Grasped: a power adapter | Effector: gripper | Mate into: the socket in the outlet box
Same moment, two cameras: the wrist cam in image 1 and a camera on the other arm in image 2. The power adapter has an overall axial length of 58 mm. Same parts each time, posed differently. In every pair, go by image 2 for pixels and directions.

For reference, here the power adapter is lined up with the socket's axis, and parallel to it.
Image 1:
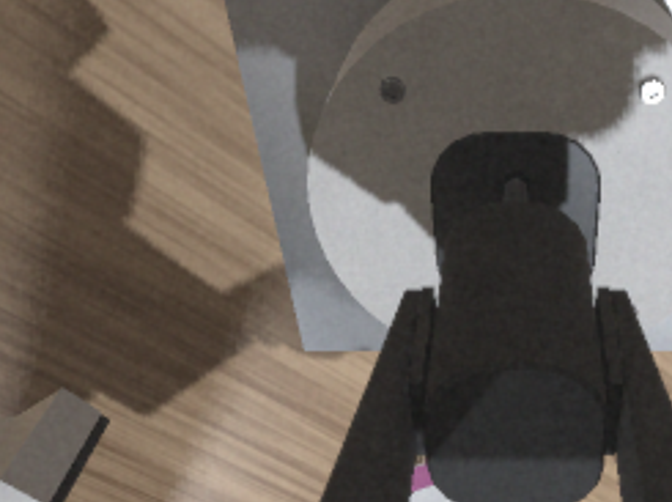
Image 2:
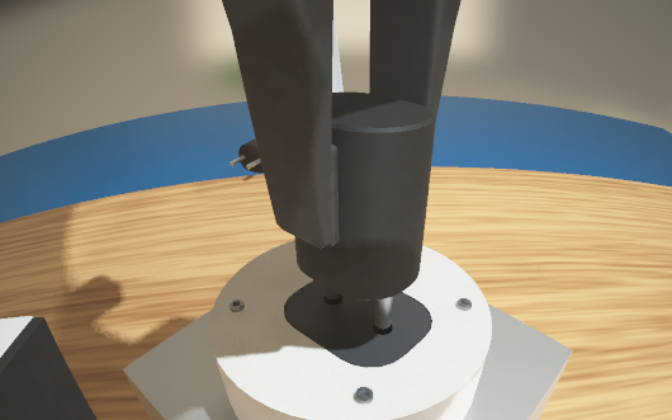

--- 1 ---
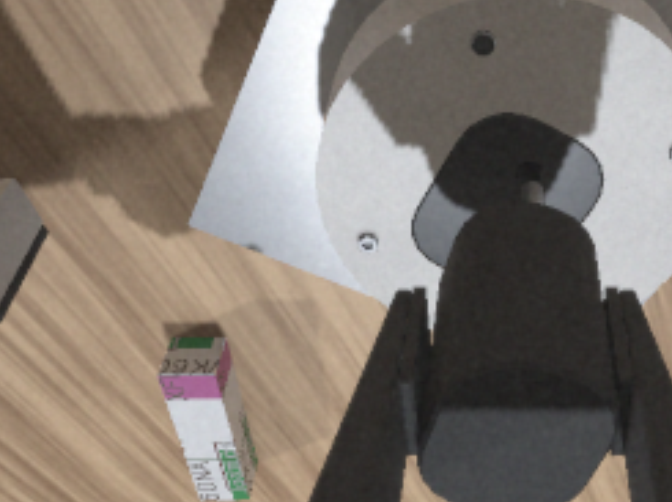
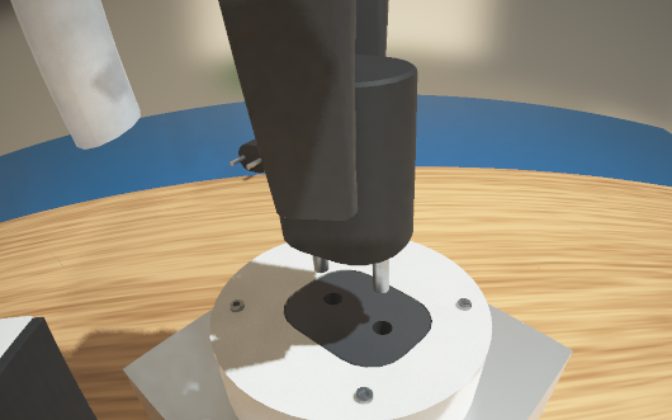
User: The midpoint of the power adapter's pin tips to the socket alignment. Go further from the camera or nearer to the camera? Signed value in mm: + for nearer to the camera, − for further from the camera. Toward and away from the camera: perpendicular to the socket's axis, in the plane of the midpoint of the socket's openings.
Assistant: 1.7
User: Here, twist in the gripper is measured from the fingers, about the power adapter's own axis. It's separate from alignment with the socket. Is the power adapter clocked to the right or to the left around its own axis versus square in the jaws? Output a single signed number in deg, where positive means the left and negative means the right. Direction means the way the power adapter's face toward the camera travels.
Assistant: 20
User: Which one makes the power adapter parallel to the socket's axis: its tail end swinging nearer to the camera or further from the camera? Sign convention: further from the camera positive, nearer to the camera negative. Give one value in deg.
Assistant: 3
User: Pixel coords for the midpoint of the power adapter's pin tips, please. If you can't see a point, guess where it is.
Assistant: (350,279)
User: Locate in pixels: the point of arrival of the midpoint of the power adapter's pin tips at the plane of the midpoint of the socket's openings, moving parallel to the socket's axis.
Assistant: (350,308)

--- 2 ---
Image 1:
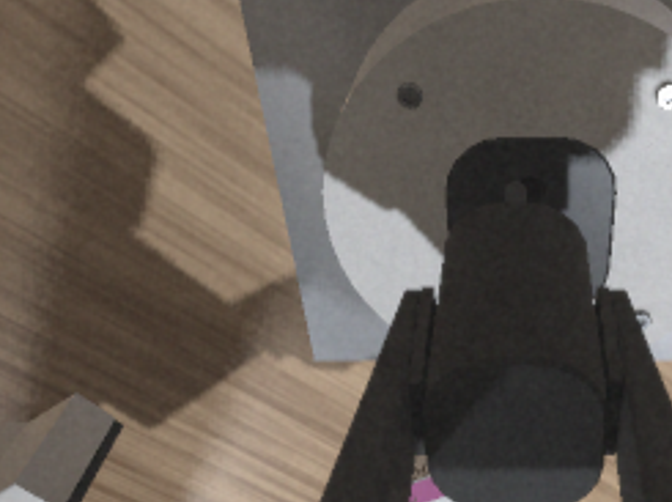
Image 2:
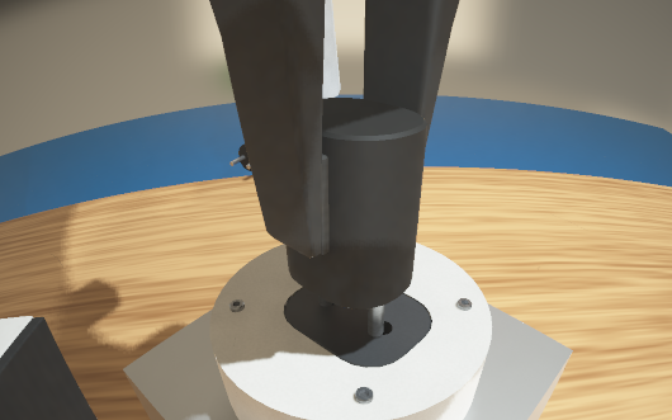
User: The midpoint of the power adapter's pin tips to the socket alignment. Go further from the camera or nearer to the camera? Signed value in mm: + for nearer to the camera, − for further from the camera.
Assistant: -2.2
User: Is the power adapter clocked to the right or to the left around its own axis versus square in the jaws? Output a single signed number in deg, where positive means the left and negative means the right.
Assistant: 0
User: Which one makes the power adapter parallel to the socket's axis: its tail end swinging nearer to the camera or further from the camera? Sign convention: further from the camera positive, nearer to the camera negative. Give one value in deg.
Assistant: 0
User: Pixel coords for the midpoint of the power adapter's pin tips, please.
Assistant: (349,317)
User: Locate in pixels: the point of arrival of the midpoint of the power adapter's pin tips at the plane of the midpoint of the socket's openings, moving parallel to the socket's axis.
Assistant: (349,317)

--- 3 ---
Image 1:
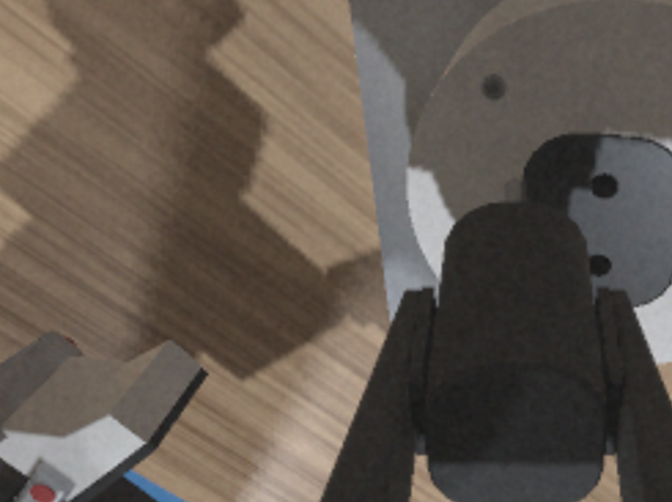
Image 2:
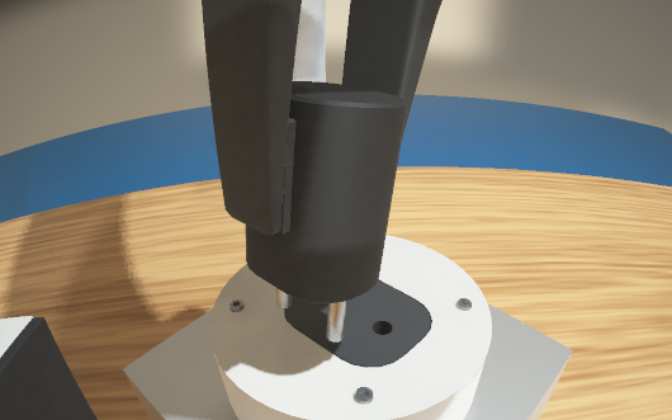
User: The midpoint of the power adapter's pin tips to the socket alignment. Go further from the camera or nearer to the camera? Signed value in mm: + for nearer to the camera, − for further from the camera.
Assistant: -10.2
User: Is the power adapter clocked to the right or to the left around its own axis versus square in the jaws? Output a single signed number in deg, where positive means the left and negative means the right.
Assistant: 0
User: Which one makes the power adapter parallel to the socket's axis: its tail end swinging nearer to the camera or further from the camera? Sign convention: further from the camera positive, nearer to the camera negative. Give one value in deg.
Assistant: -6
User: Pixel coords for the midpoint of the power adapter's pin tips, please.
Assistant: (308,320)
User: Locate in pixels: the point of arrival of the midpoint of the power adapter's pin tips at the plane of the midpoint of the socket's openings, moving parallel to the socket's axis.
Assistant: (310,339)
